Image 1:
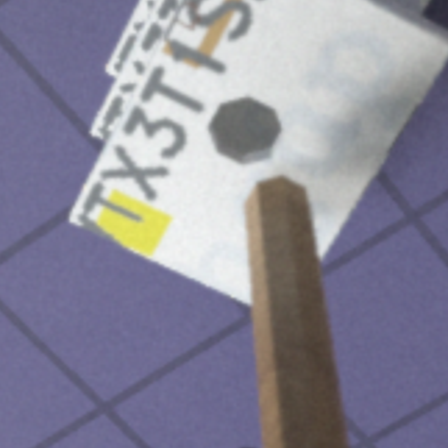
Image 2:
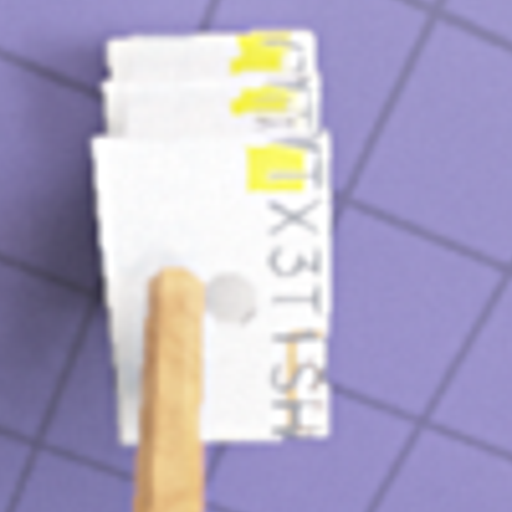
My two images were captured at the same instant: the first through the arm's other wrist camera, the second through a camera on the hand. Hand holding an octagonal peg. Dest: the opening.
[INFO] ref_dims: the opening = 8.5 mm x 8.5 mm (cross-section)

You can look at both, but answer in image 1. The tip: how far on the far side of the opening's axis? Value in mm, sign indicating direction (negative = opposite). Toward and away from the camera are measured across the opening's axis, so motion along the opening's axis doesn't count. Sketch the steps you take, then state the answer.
Image 1: tip at (278, 207), opening at (245, 131)
Image 2: tip at (176, 290), opening at (228, 301)
Let g be the gap along the axis, d the offset away from image 1's camera, and s the offset to the right in image 1
s ≈ 4.6 mm
In image 1 it looks 8.3 mm out along the axis: 0.47 g + 0.88 d - 0.02 s = 8.3
In image 2 it looks -1.7 mm out along the axis: 0.43 g - 0.84 d + 0.34 s = -1.7
Solving: g = 5.4 mm, d = 6.7 mm
Answer: 6.7

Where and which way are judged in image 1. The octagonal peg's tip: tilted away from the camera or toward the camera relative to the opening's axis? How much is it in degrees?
away, 8°

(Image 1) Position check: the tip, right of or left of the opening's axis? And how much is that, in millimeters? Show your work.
Tip at (278, 207), opening at (245, 131)
Gap along the axis ≈ 5.3 mm
Pushed straight in, it lands at (279, 184)
Its miss has a component of 39.1 px right
Scale that way ≈ 8.41 px/mm
Offset = 39.1 / 8.41 = 4.6 mm
Answer: right, 4.6 mm

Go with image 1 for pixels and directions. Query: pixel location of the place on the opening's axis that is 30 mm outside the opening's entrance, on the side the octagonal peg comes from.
(230, 267)

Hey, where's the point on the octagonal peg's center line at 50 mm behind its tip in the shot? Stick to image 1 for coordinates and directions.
(302, 411)

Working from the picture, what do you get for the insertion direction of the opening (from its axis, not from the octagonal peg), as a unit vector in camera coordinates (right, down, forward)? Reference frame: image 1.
[0.00, -0.65, 0.76]

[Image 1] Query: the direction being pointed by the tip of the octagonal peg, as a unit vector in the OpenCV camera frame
[-0.09, -0.54, 0.84]

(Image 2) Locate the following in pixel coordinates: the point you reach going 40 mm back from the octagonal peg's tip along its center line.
(168, 493)

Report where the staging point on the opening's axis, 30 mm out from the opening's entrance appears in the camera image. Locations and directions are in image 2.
(231, 411)

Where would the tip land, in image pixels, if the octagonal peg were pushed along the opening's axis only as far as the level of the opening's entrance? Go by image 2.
(176, 273)

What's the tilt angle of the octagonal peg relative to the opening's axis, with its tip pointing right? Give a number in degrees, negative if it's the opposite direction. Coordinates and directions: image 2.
0
